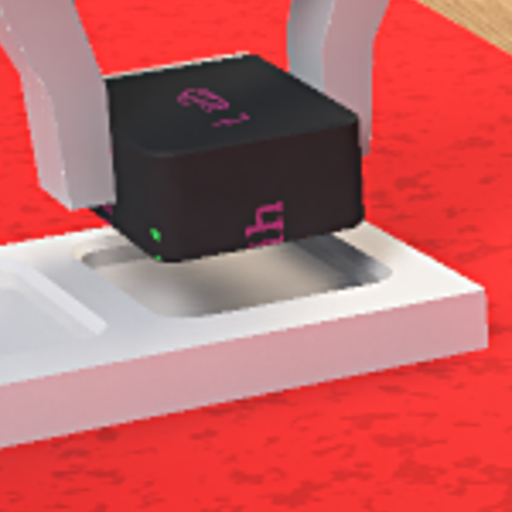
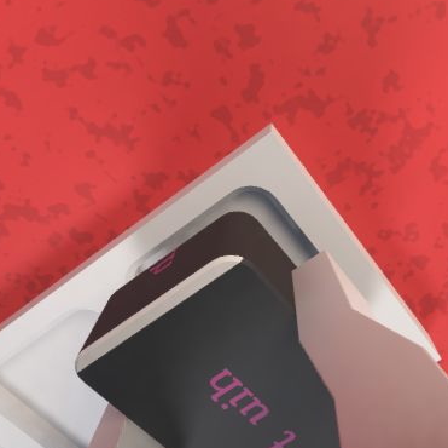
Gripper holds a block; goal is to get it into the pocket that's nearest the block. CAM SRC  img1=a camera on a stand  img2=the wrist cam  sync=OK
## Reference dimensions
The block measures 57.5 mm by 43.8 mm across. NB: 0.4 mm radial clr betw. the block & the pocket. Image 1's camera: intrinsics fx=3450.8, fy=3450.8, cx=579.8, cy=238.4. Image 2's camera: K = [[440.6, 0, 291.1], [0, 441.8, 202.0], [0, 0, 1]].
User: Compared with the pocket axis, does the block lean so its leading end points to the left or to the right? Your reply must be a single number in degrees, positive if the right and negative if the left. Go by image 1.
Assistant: 0
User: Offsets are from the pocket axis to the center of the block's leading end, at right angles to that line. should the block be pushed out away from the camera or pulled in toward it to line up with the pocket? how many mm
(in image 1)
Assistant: pulled in toward the camera, 1 mm
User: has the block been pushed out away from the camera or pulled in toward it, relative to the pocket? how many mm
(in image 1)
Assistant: pushed out away from the camera, 1 mm
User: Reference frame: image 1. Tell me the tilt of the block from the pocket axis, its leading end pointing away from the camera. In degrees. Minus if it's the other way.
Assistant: 2
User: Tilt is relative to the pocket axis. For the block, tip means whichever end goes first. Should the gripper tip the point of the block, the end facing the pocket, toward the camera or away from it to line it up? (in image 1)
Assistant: Toward the camera
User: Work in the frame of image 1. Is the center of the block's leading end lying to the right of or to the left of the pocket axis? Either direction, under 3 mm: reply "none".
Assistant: none
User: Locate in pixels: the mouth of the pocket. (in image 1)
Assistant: [228, 260]
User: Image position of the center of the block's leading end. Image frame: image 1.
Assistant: [212, 206]
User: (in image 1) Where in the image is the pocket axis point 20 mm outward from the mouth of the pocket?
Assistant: [220, 162]
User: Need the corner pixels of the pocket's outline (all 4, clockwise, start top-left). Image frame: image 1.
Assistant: [70, 245], [276, 208], [393, 276], [174, 319]
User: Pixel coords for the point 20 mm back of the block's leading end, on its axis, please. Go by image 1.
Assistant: [205, 108]
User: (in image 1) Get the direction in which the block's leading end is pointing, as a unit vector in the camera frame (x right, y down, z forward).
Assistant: [0.04, 0.95, 0.32]
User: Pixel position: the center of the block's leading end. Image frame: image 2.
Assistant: [244, 332]
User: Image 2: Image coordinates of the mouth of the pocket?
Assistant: [255, 310]
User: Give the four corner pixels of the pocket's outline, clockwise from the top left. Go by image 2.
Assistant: [122, 279], [255, 184], [378, 338], [255, 412]
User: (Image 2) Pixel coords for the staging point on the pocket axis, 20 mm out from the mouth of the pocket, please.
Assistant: [252, 359]
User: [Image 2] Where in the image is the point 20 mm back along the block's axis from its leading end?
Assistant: [240, 393]
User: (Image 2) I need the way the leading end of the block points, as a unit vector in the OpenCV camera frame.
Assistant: [-0.06, -0.38, 0.92]
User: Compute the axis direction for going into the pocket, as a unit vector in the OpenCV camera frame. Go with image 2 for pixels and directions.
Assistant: [-0.04, -0.35, 0.94]
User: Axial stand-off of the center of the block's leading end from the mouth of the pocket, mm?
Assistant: 11 mm
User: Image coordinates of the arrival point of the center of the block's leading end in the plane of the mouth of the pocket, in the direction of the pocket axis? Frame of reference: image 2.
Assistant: [246, 307]
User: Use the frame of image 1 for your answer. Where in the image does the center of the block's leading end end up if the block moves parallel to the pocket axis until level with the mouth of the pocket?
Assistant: [217, 259]
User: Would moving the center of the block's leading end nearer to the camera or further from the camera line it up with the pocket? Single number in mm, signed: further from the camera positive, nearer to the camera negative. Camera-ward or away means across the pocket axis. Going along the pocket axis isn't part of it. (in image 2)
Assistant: 1
